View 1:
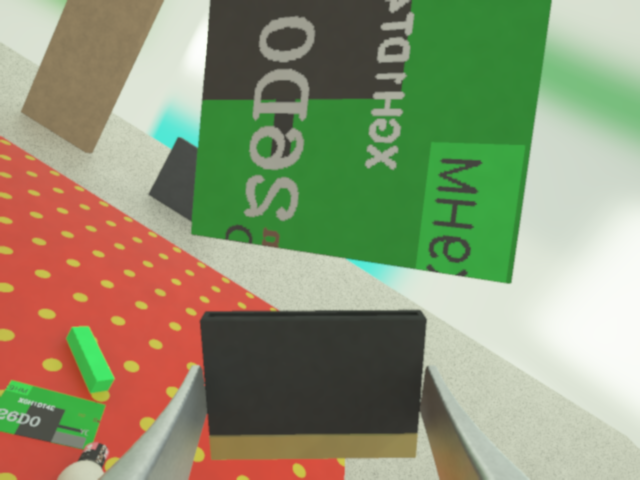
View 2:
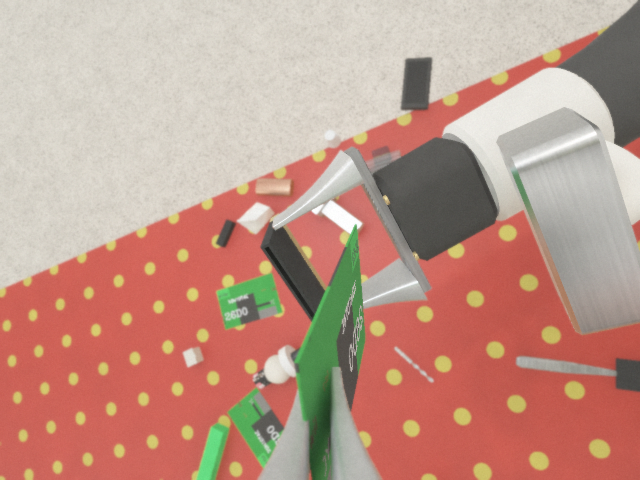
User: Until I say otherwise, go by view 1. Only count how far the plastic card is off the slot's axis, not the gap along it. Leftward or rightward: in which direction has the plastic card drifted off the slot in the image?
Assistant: Rightward
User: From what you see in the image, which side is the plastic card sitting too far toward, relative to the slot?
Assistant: The right
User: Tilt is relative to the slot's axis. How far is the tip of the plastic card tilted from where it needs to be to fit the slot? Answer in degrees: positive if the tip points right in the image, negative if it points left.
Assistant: -6°
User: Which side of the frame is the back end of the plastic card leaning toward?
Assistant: Right
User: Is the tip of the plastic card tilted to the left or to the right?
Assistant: The tip is tilted to the left.
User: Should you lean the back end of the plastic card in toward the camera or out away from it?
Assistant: toward
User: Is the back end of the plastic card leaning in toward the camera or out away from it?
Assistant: away
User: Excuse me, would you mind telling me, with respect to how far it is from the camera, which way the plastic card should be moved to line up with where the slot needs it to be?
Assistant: Farther from the camera
